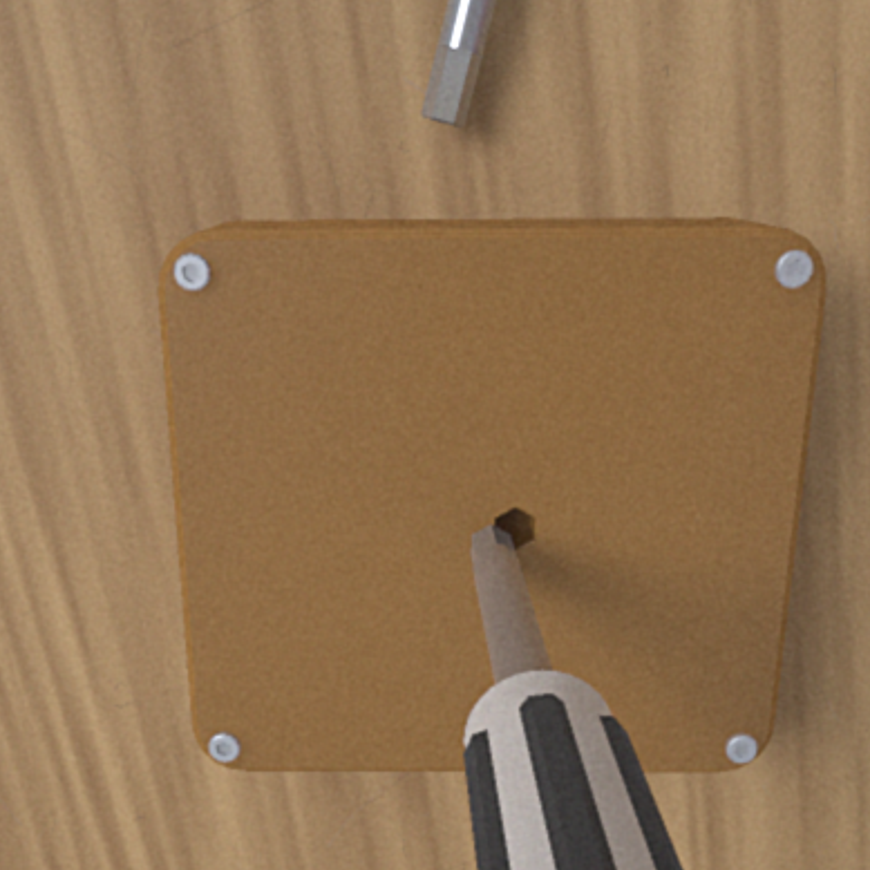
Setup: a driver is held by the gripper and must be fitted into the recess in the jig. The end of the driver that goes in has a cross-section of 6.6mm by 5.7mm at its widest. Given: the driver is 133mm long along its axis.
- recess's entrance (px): (515, 529)
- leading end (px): (490, 544)
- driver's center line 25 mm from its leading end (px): (505, 603)
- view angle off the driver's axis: 18°
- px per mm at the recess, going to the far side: 6.3
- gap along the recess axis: 1.7 mm
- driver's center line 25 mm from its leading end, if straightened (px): (500, 603)
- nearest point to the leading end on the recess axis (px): (515, 532)
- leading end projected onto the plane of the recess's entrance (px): (489, 541)
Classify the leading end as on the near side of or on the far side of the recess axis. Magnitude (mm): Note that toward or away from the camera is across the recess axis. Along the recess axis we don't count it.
1.0 mm to the far side
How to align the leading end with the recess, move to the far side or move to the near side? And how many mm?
1.0 mm to the near side
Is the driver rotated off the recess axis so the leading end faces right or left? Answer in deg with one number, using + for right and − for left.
-1
